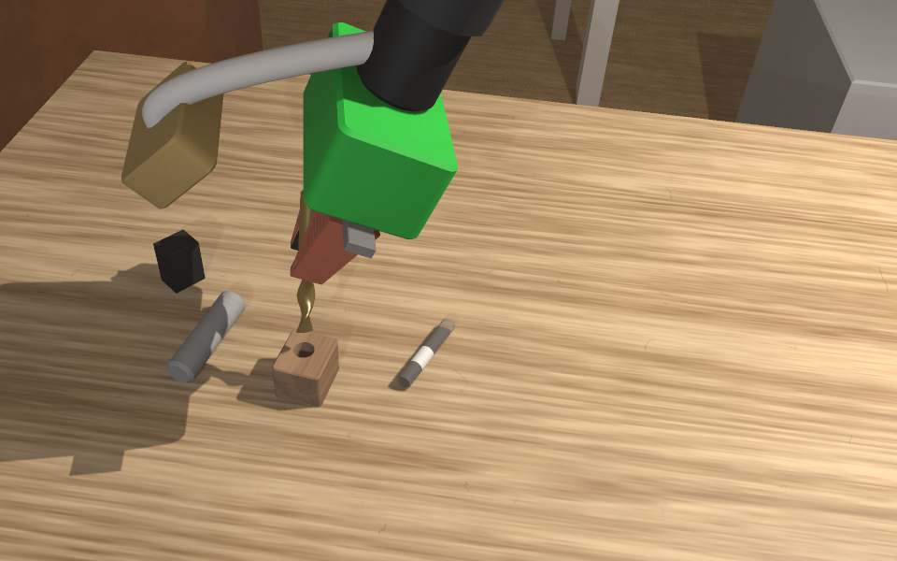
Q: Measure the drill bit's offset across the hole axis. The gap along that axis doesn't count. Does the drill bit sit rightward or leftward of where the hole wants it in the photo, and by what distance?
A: Rightward, 1.3 mm
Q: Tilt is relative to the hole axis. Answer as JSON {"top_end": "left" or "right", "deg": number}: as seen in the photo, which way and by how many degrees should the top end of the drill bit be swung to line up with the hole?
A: {"top_end": "left", "deg": 6.2}
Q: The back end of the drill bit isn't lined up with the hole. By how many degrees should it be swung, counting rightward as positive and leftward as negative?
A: -6.2°
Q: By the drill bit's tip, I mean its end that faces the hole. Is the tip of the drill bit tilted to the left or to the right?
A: The tip is tilted to the left.
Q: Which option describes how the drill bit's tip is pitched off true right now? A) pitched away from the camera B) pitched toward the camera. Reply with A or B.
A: B
